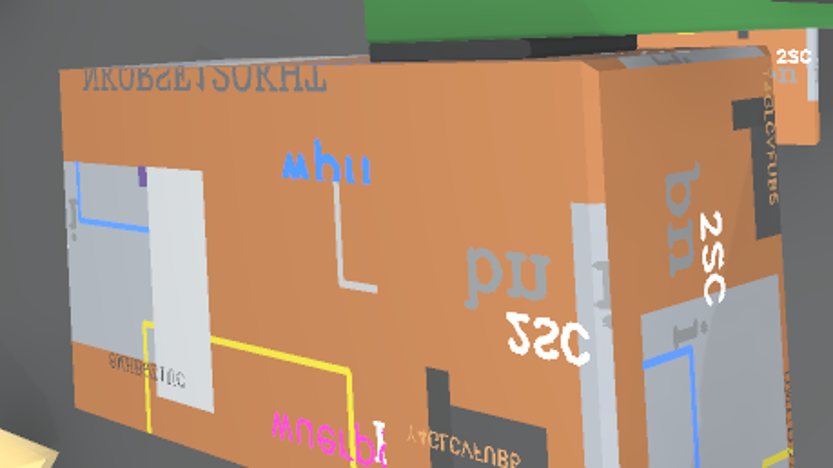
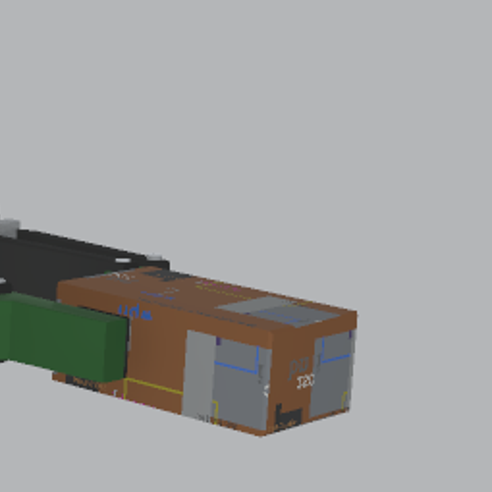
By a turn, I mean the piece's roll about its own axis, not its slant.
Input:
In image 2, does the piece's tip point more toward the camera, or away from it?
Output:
Toward

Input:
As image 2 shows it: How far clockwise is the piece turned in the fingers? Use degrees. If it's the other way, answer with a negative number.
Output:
0
